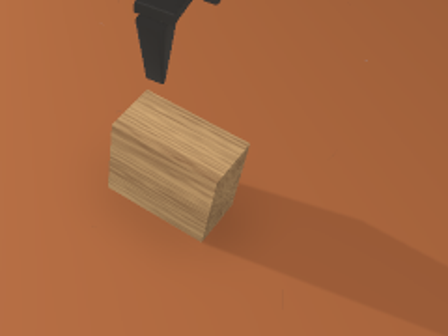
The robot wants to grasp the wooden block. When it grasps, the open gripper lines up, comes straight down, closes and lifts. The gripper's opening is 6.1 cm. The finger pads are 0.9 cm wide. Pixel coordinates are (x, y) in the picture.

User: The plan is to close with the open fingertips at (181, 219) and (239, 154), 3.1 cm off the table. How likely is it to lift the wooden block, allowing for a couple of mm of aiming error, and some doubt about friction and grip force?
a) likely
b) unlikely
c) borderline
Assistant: a
